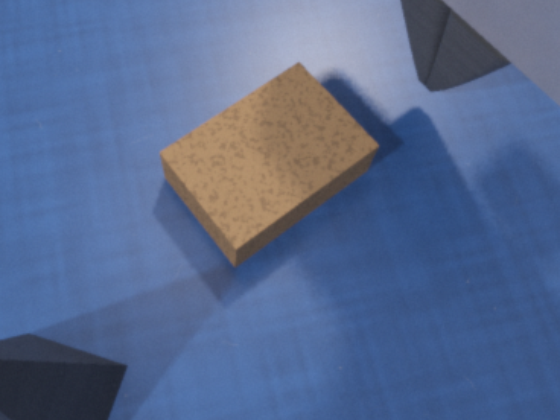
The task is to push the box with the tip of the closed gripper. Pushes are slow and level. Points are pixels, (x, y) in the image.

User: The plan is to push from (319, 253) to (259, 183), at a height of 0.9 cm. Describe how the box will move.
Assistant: It slides, and turns clockwise by about 10° (seen from above).
